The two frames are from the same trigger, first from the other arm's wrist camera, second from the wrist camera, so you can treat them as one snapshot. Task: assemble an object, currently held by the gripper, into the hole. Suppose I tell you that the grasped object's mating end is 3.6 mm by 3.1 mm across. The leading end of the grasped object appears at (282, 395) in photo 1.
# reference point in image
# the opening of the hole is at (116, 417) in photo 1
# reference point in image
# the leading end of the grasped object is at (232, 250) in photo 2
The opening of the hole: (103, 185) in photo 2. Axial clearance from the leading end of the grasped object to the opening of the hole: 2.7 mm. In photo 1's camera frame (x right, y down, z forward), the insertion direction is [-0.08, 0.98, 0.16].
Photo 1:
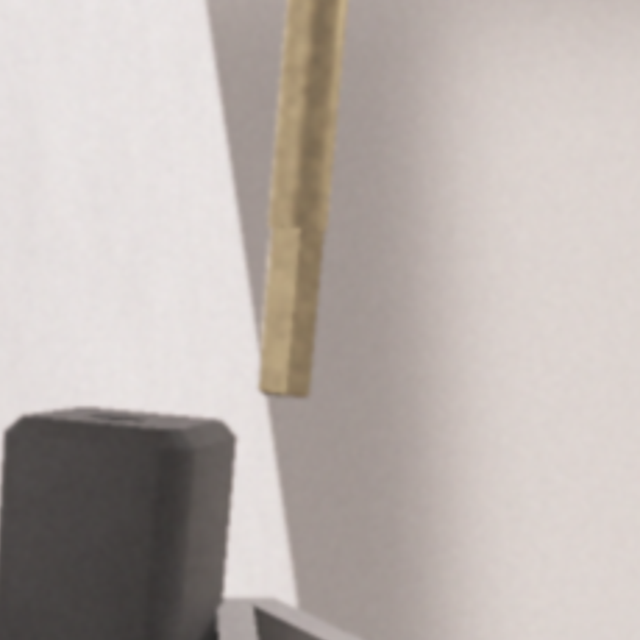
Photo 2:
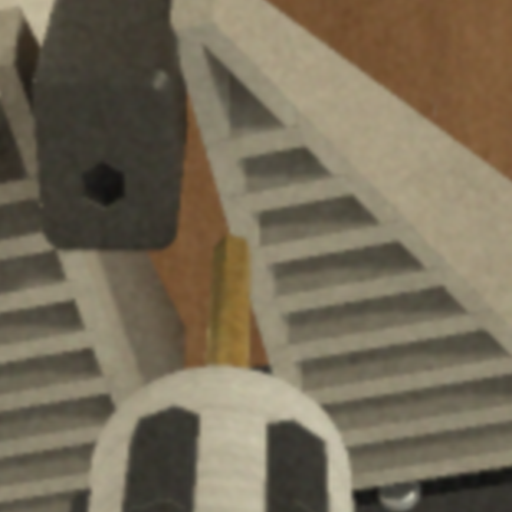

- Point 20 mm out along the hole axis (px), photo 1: (139, 105)
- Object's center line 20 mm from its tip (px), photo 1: (312, 58)
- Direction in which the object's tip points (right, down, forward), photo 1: [-0.08, 0.98, 0.16]
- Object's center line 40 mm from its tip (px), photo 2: (221, 480)
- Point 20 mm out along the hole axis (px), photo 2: (87, 285)
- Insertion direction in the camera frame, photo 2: [0.01, -0.64, 0.77]
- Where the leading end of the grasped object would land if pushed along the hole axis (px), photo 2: (233, 237)
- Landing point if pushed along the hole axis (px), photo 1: (278, 438)

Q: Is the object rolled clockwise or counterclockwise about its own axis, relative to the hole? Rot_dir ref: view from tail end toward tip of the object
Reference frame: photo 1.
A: Counterclockwise

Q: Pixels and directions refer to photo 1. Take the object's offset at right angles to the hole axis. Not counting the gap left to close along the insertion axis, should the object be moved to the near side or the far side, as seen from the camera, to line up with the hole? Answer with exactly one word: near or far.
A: far

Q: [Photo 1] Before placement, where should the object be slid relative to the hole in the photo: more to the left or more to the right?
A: It should be slid more to the left.

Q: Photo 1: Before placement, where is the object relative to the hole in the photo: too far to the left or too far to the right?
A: It's too far to the right.
